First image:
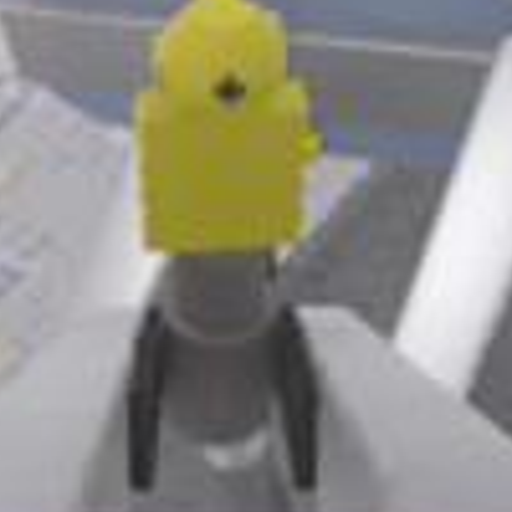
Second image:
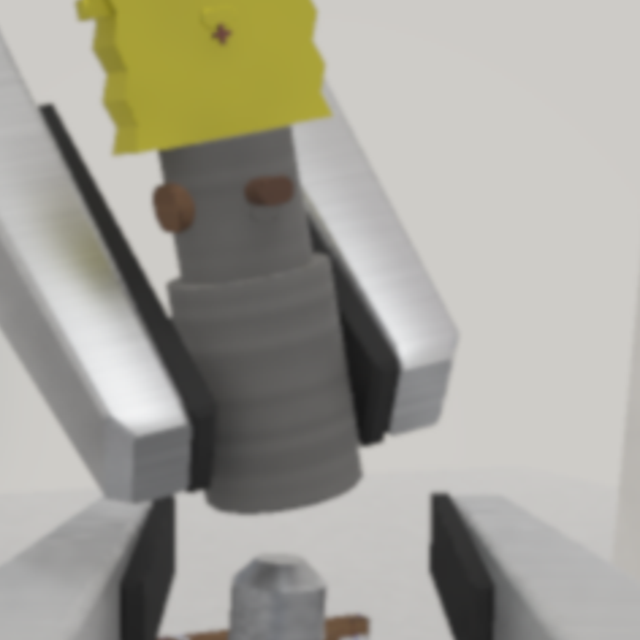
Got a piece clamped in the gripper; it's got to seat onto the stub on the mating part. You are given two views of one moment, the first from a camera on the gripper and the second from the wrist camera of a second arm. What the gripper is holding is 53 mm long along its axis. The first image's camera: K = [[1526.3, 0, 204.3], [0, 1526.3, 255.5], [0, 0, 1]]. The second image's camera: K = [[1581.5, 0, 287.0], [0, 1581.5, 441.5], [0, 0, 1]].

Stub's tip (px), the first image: (230, 433)
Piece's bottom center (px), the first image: (219, 404)
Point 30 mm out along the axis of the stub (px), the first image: (158, 253)
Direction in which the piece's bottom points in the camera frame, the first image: [0.00, 0.70, 0.71]
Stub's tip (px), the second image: (280, 558)
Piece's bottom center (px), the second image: (284, 490)
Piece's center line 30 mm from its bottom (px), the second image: (215, 88)
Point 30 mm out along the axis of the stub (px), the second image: (307, 158)
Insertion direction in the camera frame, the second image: [-0.06, 0.99, 0.14]
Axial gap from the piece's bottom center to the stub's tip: 5.3 mm
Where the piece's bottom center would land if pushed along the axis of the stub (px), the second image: (280, 558)
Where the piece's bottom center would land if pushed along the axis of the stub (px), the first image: (230, 433)
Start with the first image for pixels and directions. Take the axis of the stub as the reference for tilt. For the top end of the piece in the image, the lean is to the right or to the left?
right
